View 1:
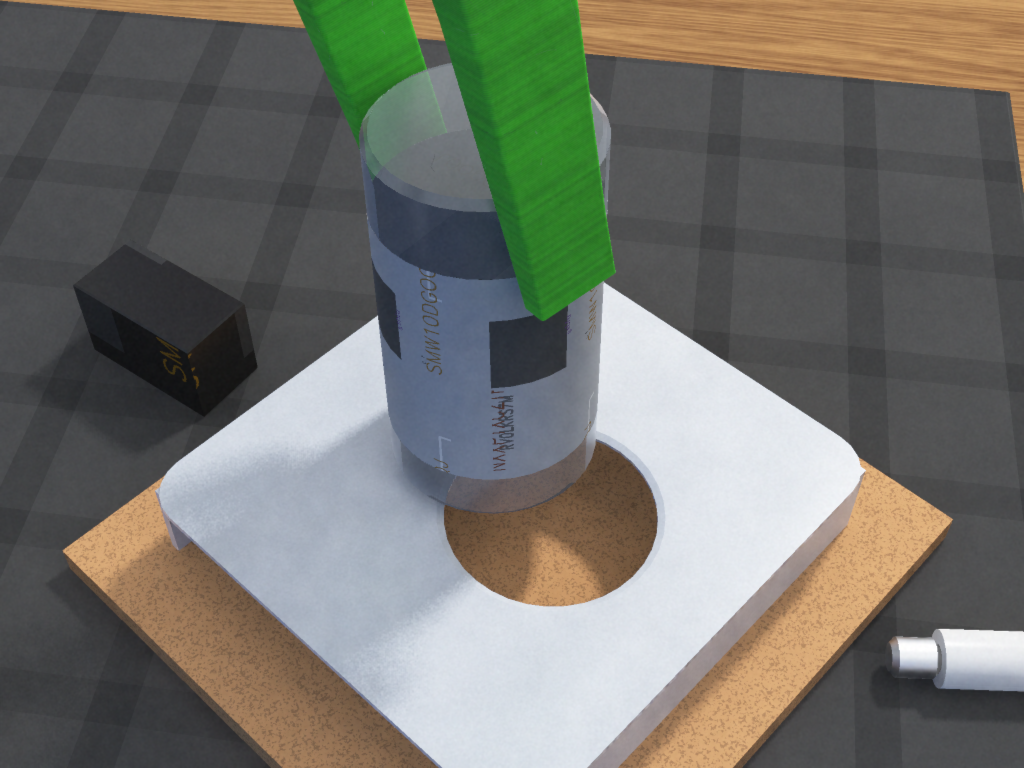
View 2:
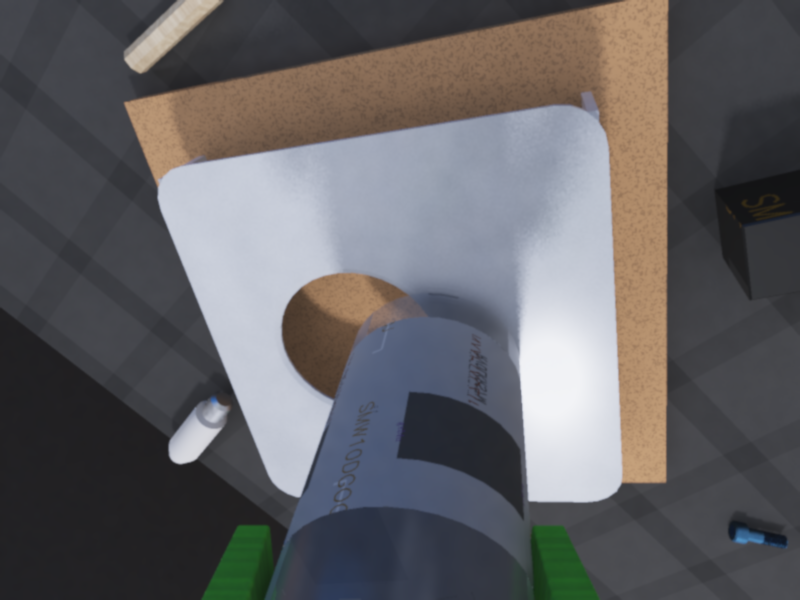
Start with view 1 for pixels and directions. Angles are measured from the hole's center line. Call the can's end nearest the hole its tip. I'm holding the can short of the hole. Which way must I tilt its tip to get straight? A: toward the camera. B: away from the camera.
B
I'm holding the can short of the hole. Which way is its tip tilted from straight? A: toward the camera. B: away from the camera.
A
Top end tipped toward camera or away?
away
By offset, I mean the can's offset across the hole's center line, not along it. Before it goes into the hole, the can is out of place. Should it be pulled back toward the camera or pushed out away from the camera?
Pulled back
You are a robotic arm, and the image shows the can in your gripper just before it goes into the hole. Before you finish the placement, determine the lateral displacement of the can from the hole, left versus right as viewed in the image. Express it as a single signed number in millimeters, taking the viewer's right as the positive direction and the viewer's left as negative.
-16.6 mm
